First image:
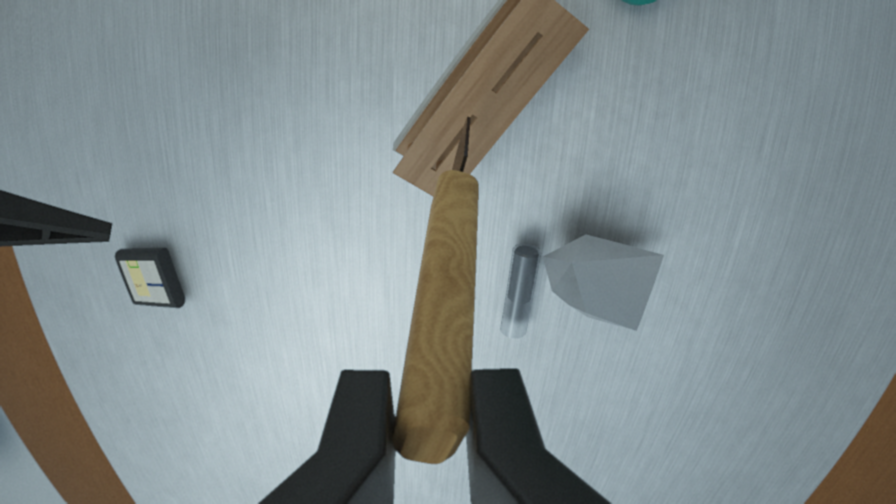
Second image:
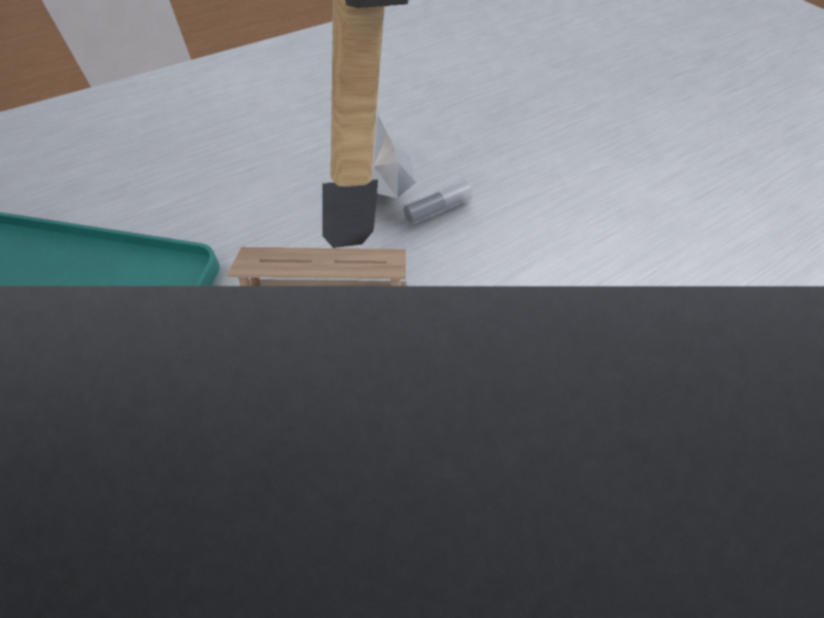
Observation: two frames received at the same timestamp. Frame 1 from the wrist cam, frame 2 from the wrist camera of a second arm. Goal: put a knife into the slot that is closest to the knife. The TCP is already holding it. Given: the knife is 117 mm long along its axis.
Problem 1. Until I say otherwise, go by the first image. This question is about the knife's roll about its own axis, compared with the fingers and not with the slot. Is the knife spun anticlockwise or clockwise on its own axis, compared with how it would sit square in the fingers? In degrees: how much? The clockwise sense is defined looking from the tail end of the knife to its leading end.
12° clockwise
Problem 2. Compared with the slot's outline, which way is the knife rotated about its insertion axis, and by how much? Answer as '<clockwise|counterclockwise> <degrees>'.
counterclockwise 22
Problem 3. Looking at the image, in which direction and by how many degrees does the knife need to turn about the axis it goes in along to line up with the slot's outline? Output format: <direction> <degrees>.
clockwise 22
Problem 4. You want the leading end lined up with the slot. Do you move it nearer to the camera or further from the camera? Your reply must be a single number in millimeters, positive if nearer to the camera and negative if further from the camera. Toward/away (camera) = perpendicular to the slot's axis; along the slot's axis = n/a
-5.5
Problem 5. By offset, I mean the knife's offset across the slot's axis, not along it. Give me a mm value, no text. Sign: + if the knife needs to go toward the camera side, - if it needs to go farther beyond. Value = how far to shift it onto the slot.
-5.5
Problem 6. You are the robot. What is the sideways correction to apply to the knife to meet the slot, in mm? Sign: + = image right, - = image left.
-2.7 mm
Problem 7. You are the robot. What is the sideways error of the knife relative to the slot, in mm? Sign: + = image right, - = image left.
+2.7 mm
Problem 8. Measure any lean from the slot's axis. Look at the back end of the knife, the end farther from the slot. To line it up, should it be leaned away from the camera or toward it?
Toward it
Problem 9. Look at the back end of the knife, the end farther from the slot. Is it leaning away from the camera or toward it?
Away
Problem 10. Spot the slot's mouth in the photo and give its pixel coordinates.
[453, 143]
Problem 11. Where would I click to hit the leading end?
[460, 140]
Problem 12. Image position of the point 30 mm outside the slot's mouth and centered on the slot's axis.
[457, 178]
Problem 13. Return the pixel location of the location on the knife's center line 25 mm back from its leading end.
[456, 175]
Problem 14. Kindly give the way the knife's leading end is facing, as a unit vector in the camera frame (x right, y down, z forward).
[0.07, -0.64, 0.77]
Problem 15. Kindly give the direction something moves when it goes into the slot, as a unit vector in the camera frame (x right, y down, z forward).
[-0.03, -0.59, 0.81]
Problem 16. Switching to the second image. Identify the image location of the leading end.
[347, 246]
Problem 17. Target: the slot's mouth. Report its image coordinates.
[360, 261]
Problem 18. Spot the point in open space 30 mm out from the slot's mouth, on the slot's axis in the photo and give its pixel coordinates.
[357, 210]
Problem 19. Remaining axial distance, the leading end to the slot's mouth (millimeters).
10.7 mm
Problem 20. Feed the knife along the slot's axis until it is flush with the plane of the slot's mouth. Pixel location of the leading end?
[349, 263]
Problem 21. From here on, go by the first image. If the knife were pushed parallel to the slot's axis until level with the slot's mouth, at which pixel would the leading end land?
[458, 129]
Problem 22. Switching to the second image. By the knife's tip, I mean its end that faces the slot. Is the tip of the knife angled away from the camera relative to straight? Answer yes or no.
yes
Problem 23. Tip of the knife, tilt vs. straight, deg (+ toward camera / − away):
-4°
